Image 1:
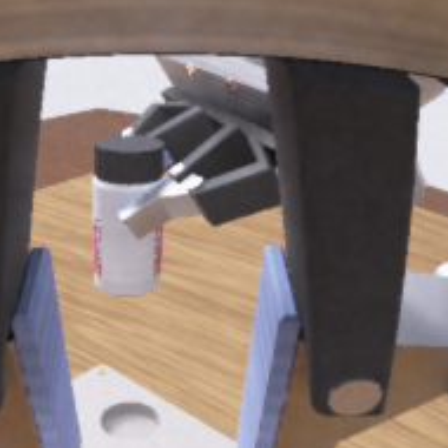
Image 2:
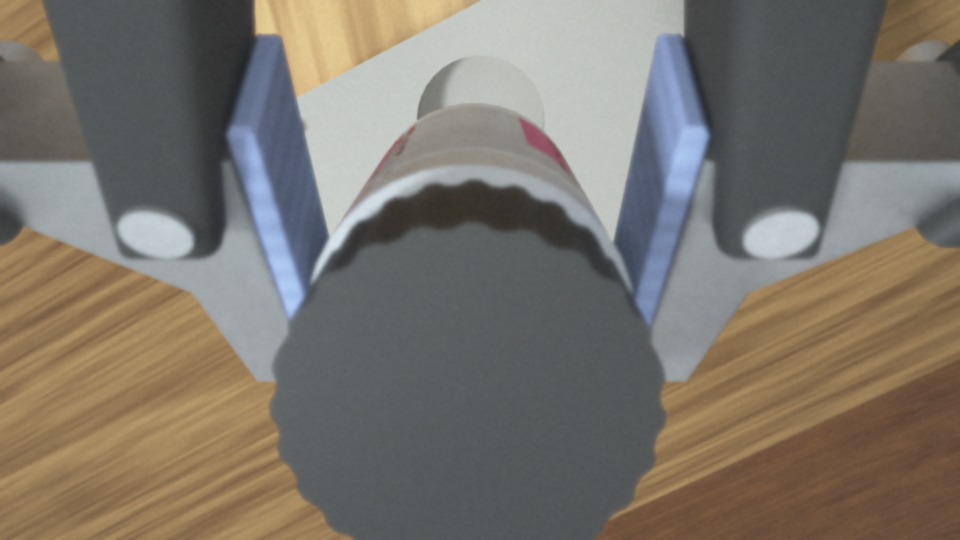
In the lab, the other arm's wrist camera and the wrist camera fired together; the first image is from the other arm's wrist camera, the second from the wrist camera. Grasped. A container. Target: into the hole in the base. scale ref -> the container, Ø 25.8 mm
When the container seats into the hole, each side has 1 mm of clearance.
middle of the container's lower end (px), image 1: (127, 283)
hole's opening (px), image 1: (130, 420)
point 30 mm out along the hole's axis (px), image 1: (129, 366)
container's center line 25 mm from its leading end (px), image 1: (128, 224)
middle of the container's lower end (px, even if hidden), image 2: (474, 200)
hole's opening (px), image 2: (480, 121)
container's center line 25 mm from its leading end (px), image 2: (472, 258)
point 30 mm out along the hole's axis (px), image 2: (477, 144)
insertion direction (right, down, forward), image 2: [0.02, -0.32, 0.95]
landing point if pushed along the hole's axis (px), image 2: (483, 126)
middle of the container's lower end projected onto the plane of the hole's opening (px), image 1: (128, 421)

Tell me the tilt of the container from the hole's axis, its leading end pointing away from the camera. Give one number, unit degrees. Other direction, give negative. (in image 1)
1

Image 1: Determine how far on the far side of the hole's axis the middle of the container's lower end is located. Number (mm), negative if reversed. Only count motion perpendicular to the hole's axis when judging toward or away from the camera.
-1

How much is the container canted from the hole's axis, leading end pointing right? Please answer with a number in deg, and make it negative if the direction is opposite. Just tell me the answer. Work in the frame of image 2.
-1
